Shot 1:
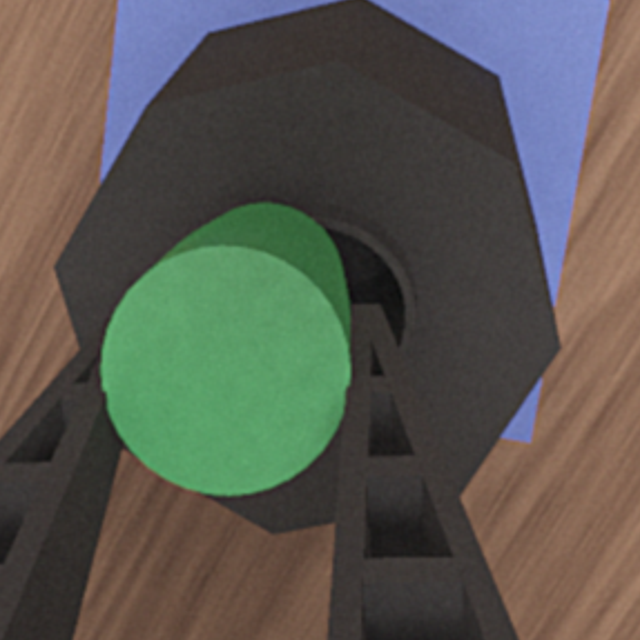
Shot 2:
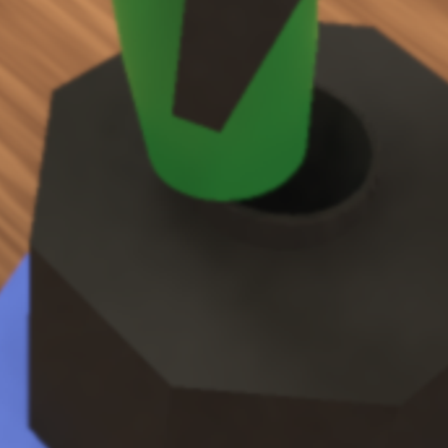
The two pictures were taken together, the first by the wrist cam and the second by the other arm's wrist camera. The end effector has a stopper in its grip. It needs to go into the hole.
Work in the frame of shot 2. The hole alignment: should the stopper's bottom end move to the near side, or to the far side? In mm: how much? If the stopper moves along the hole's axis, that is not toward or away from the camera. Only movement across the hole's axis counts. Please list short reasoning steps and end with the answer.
Shot 2: leading end at [227, 143], hole at [280, 143]
Shot 1: leading end at [265, 281], hole at [314, 313]
Let g be the gap along the axis, d the offset away from shot 2's camera, and s the offset to the right in shot 2
s ≈ -7.8 mm
In shot 2 it looks -1.5 mm out along the axis: 0.68 g + 0.74 d + 0.02 s = -1.5
In shot 1 it looks -8.1 mm across the axis (right is positive): 0.94 d + 0.35 s = -8.1
Solving: g = 4.2 mm, d = -5.7 mm
So: 5.7 mm to the far side
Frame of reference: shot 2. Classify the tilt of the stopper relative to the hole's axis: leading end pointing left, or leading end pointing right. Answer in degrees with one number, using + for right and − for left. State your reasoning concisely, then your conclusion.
Leading end at [227, 143]
10 mm back along its center line: [222, 92]
If it were straight, that would be at [234, 96]
The difference has a component of 12.2 px left
At about 7.09 px/mm, that's 12.2 / 7.09 = 1.7 mm
Its back end leans asin(1.7 / 10) = 10° that way, so its leading end points right
So: 10
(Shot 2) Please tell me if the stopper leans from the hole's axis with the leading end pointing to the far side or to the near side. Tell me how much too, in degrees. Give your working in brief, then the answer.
Leading end at [227, 143]
10 mm back along its center line: [222, 92]
If it were straight, that would be at [234, 96]
The difference has a component of 2.8 px to the far side
At about 5.08 px/mm, that's 2.8 / 5.08 = 0.6 mm
Its back end leans asin(0.6 / 10) = 3° that way, so its leading end points to the near side
So: 3° to the near side
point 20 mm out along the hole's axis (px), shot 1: [299, 380]
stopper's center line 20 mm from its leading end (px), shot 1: [247, 320]
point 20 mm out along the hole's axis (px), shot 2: [299, 49]
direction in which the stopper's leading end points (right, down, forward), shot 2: [0.09, 0.75, 0.66]
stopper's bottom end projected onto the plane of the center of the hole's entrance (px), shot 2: [224, 162]
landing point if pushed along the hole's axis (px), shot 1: [269, 269]
